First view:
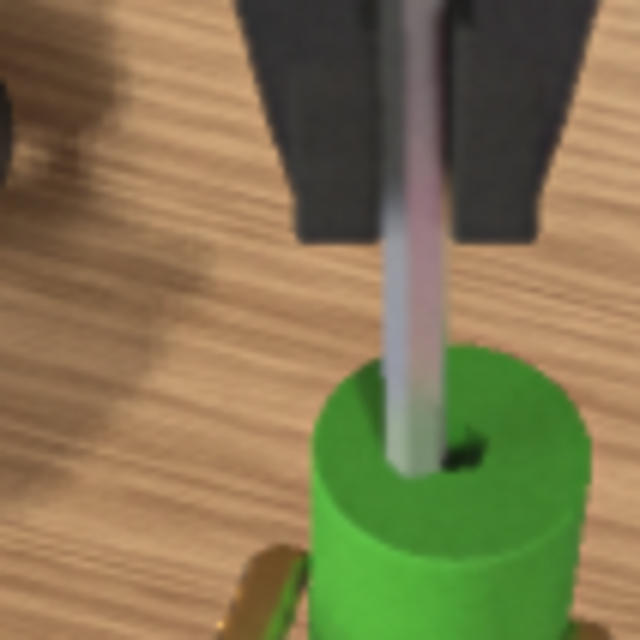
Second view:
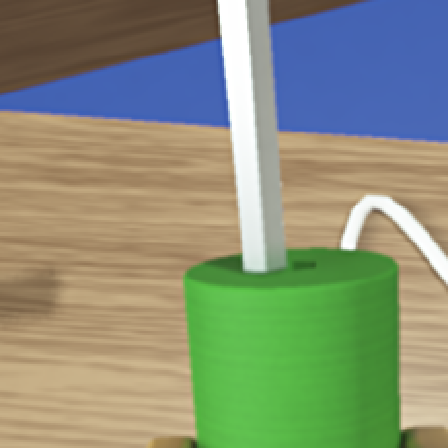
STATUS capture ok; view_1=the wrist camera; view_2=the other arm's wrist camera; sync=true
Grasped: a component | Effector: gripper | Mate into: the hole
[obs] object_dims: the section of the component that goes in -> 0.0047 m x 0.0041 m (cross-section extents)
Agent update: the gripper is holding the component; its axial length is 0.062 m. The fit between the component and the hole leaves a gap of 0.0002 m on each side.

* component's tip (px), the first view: (416, 455)
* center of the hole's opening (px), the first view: (455, 446)
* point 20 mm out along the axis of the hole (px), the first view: (469, 275)
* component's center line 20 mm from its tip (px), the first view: (416, 291)
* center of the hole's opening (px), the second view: (292, 265)
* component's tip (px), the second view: (266, 268)
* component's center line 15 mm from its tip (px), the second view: (253, 109)
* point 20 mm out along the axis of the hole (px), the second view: (283, 54)
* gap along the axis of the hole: 0.2 mm
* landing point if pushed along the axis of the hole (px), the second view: (266, 270)
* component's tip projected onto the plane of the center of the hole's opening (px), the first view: (416, 457)
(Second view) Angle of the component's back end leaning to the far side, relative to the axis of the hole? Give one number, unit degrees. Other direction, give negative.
-3
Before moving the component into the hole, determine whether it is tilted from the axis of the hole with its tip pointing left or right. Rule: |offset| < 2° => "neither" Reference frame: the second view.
neither
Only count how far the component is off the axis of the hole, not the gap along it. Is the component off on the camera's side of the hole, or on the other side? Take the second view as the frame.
the camera's side
